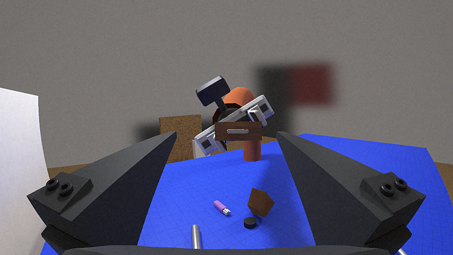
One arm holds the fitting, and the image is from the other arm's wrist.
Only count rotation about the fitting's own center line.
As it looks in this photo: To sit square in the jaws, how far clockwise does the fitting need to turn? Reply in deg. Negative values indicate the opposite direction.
-31
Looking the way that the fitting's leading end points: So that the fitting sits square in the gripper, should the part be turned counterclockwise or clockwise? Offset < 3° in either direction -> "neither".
Clockwise
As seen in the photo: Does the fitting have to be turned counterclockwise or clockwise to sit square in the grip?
Counterclockwise
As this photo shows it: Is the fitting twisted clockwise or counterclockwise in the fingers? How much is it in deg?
Clockwise, 31°
